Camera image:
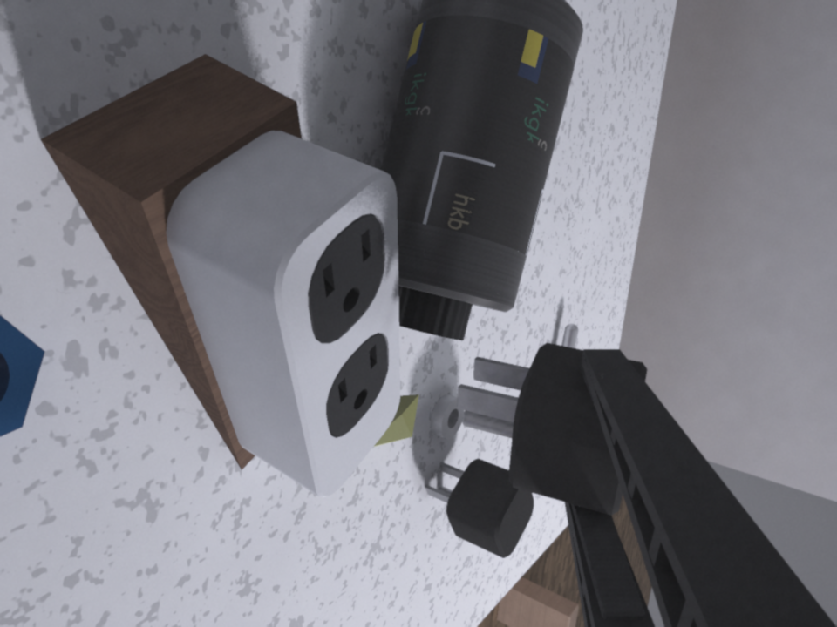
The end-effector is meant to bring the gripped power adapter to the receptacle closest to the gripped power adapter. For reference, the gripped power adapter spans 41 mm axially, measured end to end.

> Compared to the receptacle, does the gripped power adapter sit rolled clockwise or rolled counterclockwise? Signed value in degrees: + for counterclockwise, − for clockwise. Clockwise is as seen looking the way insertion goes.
-15

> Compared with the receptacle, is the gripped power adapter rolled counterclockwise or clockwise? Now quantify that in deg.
15° clockwise

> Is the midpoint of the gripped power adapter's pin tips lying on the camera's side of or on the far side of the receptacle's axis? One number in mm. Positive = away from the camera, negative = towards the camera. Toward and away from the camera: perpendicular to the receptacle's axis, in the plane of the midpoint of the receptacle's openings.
6

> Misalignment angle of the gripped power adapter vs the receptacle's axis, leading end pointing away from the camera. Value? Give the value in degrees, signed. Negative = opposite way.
0

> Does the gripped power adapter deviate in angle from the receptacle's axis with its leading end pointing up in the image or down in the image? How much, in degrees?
13° down
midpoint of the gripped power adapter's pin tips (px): [465, 398]
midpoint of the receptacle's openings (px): [359, 385]
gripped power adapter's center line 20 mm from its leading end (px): [544, 417]
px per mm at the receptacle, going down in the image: 3.9
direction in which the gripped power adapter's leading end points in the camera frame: [-0.93, -0.19, 0.33]
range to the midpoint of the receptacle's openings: 16.7 cm
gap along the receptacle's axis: 25 mm
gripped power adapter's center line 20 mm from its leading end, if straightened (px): [537, 435]
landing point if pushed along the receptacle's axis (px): [384, 356]
